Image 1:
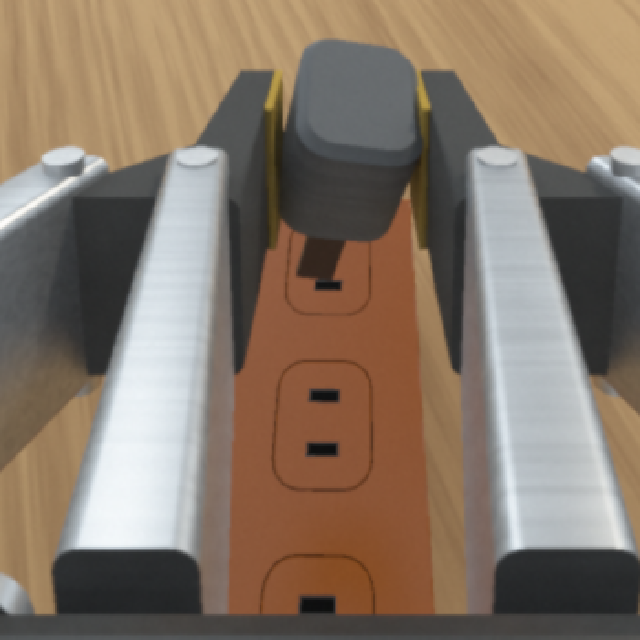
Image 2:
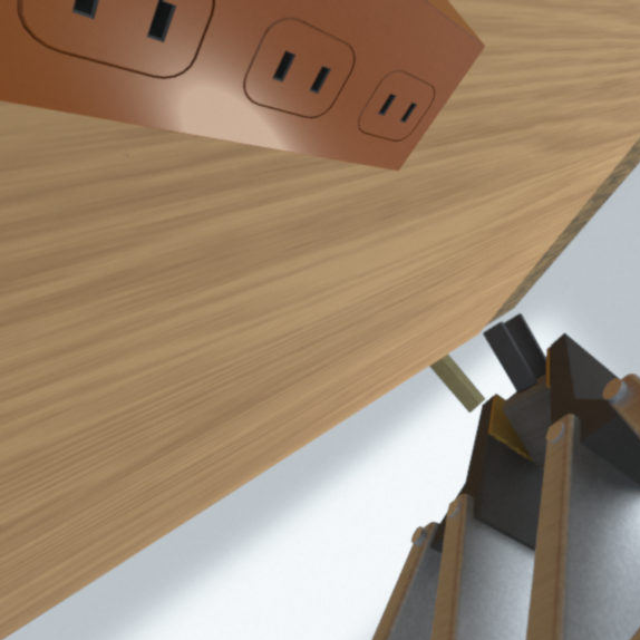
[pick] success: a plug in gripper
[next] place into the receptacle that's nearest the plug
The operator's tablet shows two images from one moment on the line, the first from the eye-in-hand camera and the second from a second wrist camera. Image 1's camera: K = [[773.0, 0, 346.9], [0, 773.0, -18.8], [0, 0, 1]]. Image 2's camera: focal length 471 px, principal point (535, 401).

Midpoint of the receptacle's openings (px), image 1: (323, 421)
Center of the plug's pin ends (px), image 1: (315, 243)
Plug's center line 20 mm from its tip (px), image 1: (335, 176)
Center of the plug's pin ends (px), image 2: (502, 322)
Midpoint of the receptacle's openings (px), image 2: (302, 73)
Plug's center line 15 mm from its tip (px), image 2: (529, 369)
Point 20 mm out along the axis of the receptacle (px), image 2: (350, 130)
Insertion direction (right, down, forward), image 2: [-0.64, -0.77, -0.03]
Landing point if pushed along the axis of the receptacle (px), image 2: (291, 70)
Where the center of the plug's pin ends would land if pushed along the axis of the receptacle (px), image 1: (324, 437)
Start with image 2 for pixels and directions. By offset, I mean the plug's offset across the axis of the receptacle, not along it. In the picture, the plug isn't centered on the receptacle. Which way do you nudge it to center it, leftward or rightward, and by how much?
Rightward, 1.9 mm
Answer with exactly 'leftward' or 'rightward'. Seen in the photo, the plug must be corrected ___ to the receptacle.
rightward
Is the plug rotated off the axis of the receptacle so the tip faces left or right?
Right
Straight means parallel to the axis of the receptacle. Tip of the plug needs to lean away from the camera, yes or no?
Yes
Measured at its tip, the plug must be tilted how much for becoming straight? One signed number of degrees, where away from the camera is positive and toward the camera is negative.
+5°
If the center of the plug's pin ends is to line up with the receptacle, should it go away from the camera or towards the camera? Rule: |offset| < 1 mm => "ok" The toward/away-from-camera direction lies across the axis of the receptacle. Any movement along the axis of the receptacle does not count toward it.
Away
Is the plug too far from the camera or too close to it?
Too close to the camera, by 3.2 mm.
